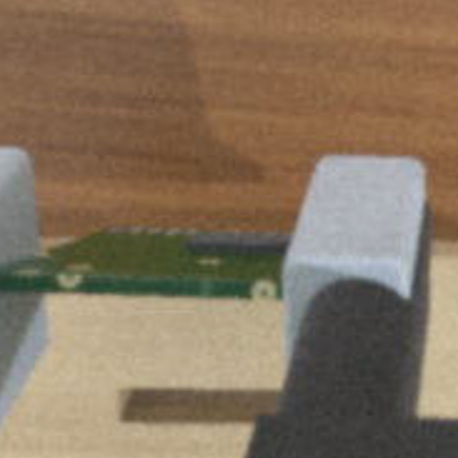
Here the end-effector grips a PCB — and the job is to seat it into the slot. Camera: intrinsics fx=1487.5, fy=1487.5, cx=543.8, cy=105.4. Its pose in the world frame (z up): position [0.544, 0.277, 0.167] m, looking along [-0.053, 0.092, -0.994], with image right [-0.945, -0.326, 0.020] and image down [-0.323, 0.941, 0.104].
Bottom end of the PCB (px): (229, 238)
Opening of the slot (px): (246, 406)
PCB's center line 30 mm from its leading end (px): (149, 277)
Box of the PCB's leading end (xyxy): [110, 227, 347, 249]
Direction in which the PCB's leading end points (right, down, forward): [0.02, -0.02, 1.00]
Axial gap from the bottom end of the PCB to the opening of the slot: 2.6 mm
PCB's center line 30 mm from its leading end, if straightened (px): (162, 305)
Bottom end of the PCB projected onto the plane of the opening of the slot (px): (233, 233)

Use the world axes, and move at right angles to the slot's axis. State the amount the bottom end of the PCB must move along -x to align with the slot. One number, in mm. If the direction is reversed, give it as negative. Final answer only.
7.2

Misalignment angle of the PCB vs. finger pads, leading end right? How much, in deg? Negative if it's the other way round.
2.2

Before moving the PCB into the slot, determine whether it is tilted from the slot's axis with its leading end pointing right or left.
Right

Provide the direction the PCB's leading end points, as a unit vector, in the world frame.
[-0.06, 0.06, -1.00]

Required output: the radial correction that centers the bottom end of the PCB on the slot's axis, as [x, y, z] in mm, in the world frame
[-7.2, 17.9, 0.0]

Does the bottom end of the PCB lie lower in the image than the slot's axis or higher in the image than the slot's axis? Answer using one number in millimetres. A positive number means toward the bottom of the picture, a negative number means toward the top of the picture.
-19.3

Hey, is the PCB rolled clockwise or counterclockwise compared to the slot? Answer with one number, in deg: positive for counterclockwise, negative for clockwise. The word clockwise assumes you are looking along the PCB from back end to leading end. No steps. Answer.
-0.8

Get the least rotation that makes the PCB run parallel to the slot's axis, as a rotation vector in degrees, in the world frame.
[-4, -3, 0]

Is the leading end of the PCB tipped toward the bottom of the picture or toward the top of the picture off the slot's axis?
Down

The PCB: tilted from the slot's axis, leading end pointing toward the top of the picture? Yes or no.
No
